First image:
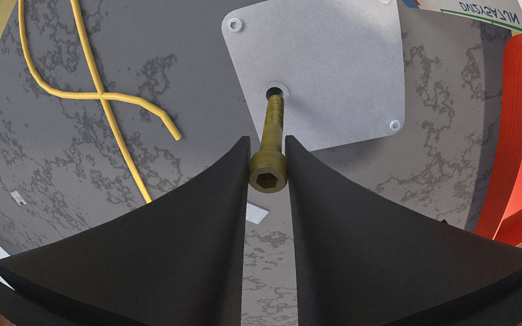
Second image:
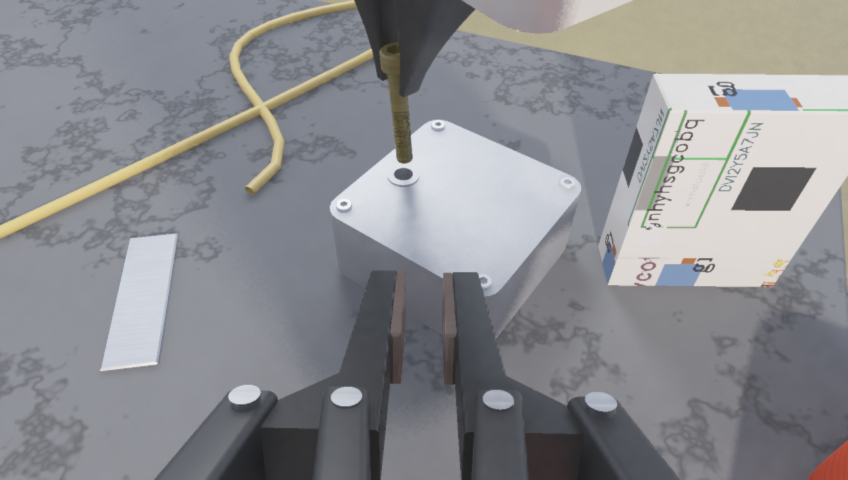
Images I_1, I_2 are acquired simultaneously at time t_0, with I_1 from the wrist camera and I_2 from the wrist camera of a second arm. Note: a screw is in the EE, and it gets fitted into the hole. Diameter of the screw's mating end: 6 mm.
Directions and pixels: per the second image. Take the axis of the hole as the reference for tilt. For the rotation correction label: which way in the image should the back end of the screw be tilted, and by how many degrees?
Right, 3°

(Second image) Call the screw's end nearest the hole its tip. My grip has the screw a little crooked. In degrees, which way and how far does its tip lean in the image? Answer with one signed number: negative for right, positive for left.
-3°
